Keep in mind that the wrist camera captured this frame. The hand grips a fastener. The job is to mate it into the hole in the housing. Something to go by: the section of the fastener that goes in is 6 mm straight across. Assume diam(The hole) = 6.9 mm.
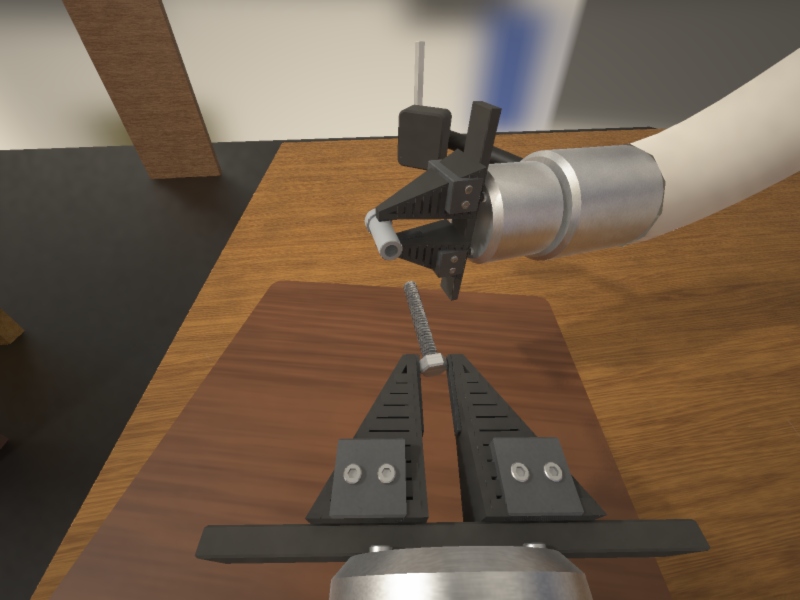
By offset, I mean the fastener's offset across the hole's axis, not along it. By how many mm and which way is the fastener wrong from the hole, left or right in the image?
1.2 mm right

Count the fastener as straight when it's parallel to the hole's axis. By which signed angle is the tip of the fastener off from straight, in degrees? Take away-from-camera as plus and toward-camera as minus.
-7.0°

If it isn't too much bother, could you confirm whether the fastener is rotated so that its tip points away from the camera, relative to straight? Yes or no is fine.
No

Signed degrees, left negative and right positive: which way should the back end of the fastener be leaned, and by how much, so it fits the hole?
+6.4°
